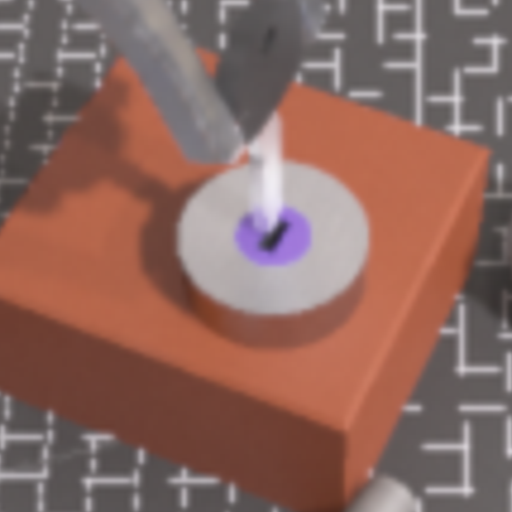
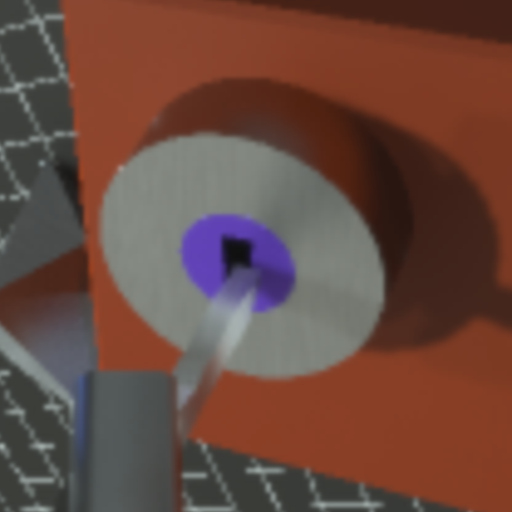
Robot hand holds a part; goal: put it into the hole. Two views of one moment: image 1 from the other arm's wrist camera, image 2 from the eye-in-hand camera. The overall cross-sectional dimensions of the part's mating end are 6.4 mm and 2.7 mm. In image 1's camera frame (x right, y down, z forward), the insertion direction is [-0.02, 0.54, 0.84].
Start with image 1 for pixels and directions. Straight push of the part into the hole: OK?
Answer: No. Twist the part 3° counterclockwise, as seen from its tail end. Shift the part 1.3 mm right and 0.8 mm closer to the camera. Then slide it straight in.
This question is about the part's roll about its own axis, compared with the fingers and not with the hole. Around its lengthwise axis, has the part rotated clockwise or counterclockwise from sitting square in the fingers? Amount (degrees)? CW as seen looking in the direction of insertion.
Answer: 0°
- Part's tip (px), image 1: [265, 227]
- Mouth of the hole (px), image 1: [273, 235]
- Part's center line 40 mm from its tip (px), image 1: [257, 48]
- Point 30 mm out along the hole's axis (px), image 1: [269, 107]
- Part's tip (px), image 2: [247, 275]
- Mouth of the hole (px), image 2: [237, 264]
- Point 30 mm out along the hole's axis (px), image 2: [122, 467]
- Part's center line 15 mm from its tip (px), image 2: [195, 372]
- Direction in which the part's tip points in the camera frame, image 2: [0.38, -0.71, 0.59]
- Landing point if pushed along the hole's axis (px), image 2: [252, 268]
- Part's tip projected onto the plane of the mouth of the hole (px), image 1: [265, 231]
